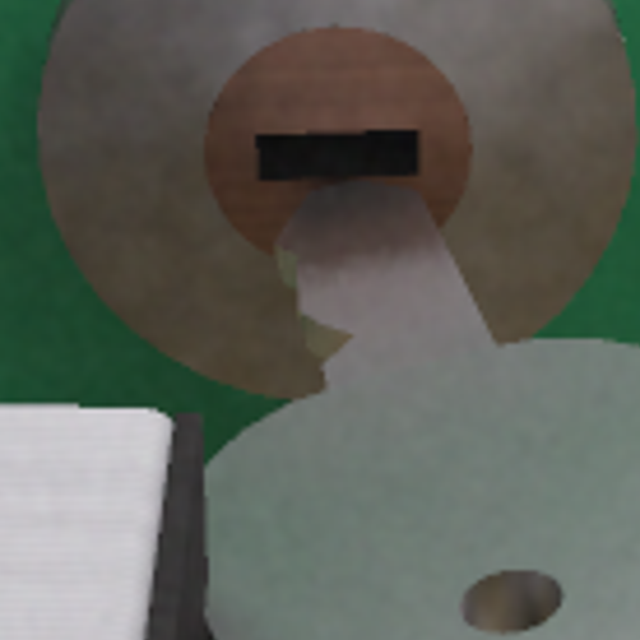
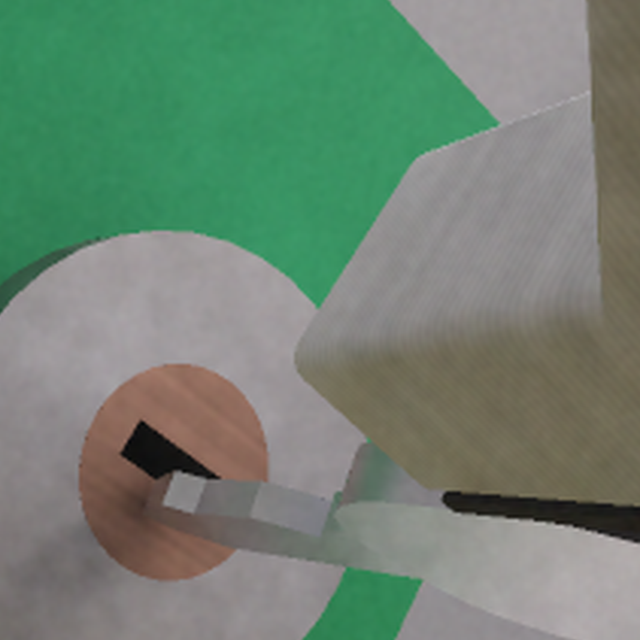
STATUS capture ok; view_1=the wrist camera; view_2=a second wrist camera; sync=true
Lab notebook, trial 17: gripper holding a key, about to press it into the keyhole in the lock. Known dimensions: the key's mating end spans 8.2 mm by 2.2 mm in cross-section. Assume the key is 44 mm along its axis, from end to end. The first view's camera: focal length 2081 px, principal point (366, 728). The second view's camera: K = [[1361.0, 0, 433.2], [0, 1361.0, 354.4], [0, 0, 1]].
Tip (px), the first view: (336, 204)
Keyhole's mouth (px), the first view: (338, 154)
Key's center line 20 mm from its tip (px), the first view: (414, 389)
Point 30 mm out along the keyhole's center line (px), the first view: (349, 499)
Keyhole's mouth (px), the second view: (178, 471)
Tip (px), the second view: (161, 504)
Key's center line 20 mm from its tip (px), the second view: (401, 538)
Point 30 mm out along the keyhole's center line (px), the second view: (498, 503)
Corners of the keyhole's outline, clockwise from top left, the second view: (140, 418), (234, 488), (215, 522), (119, 454)
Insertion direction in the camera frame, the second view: [-0.66, 0.01, 0.75]
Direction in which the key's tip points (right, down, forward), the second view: [-0.78, -0.02, 0.62]
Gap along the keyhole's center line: 1 mm
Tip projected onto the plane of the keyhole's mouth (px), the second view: (157, 504)
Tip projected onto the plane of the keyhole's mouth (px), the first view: (336, 198)

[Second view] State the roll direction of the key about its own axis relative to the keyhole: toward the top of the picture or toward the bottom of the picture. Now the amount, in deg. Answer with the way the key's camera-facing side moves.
8° down

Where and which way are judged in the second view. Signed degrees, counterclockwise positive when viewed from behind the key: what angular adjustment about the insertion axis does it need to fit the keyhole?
-8

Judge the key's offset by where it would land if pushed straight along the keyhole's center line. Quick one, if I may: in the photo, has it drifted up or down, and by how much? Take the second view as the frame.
Down, 2 mm

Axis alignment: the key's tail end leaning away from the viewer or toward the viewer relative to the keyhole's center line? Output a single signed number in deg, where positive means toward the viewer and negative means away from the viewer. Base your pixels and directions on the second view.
-10

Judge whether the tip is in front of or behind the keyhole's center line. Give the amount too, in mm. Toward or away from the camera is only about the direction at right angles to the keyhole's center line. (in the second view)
1 mm in front

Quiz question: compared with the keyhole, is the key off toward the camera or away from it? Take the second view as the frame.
Toward it

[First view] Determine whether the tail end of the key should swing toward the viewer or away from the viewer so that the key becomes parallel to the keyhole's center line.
Away

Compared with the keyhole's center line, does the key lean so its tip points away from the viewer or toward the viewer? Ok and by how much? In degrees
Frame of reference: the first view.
4° away
